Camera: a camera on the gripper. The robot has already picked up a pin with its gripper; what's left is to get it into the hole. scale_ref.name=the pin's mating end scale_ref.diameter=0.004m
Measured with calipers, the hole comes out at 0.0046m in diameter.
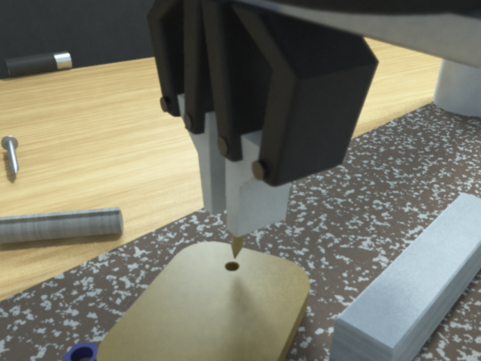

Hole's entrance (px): (232, 266)
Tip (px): (234, 258)
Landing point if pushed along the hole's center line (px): (234, 266)
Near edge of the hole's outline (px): (232, 270)

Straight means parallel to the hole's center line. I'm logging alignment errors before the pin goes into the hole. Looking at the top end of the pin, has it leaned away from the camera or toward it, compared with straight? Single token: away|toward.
toward
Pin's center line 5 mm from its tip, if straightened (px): (234, 246)

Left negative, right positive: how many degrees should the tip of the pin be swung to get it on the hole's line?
7.5°

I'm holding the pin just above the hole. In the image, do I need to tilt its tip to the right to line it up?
Yes
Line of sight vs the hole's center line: 50.1°
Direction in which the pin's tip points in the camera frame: [-0.13, 0.73, 0.67]
